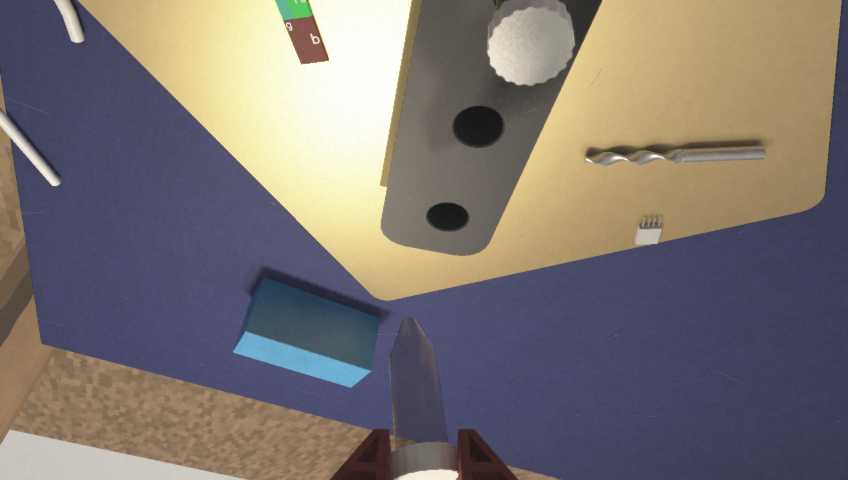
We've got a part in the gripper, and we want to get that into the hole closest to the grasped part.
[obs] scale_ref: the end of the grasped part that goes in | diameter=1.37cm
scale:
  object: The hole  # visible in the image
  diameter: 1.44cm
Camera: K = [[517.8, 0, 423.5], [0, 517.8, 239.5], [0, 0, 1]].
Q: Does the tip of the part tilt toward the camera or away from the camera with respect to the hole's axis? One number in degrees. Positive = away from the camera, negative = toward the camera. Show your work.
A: If it were straight, the part would be seen about 60° from end-on
It's seen about 61° from end-on
Its rear end leans 61 - 60 = 1° away from the camera, so its tip points toward the camera
Answer: -1

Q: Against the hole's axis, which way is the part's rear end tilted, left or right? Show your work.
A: Tip at [408, 319]
30 mm back along its center line: [419, 419]
If it were straight, that would be at [396, 419]
The difference has a component of 22.3 px right
At about 3.81 px/mm, that's 22.3 / 3.81 = 5.9 mm
Its rear end leans asin(5.9 / 30) = 11° that way, so its tip points left
Answer: Right

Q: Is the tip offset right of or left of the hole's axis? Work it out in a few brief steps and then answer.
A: Tip at [408, 319], hole at [447, 217]
Gap along the axis ≈ 42.8 mm
Pushed straight in, it lands at [421, 213]
Its miss has a component of 26.9 px left
Scale that way ≈ 2.85 px/mm
Offset = 26.9 / 2.85 = 9.4 mm
Answer: Left
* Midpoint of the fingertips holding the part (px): [424, 443]
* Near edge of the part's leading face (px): [408, 316]
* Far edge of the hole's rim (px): [446, 230]
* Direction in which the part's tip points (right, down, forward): [-0.11, -0.79, 0.61]
